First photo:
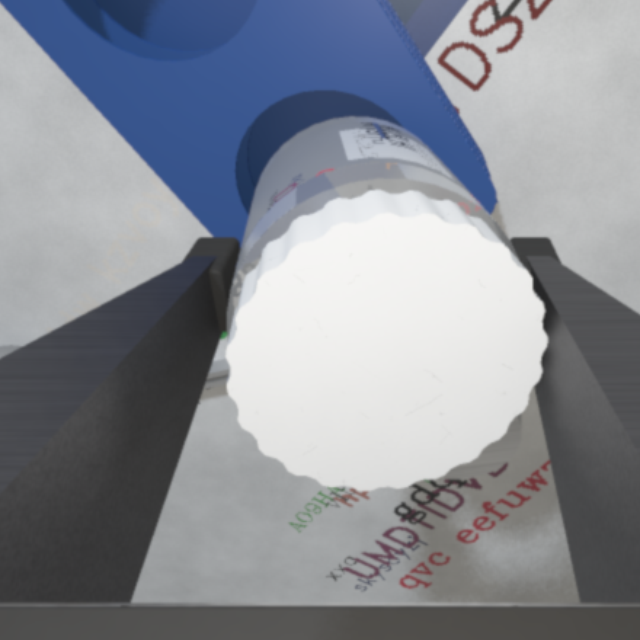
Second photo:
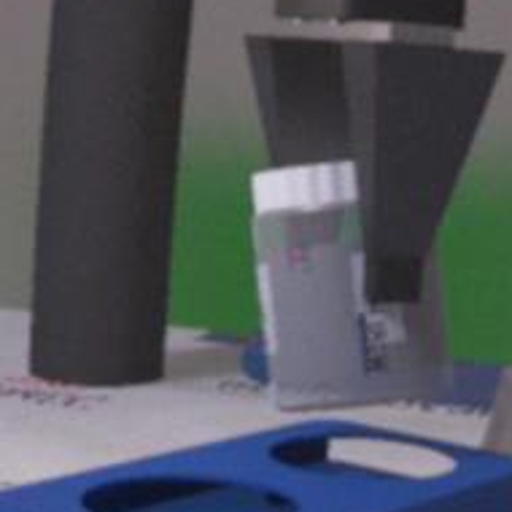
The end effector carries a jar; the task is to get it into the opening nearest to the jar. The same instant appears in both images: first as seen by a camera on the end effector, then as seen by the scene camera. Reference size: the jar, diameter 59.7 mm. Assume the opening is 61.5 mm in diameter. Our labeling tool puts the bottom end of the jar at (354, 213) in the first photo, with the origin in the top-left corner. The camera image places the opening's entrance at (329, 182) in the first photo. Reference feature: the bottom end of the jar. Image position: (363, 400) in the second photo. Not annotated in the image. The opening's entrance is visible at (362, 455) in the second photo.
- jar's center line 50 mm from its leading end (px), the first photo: (375, 291)
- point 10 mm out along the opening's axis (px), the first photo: (325, 195)
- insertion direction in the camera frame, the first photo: [0.00, -0.44, 0.90]
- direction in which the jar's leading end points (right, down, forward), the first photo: [-0.18, -0.33, 0.93]
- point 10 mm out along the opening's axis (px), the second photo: (364, 425)
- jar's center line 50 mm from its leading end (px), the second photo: (347, 249)
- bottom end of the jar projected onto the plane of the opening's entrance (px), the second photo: (360, 448)
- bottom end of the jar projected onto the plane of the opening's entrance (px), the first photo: (359, 190)
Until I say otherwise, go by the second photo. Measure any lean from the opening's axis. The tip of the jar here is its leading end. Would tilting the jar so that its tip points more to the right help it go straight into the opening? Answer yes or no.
no
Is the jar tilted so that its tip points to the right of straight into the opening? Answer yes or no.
yes
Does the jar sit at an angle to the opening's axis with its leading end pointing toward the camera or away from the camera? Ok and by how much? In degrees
toward, 7°
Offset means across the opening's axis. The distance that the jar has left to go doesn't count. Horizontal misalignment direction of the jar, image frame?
left
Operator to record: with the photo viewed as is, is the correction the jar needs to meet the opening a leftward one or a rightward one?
Rightward
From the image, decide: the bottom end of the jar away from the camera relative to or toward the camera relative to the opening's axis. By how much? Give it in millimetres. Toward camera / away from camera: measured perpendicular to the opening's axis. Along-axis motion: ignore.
away, 9.8 mm
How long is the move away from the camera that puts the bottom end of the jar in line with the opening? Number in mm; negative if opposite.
-9.8
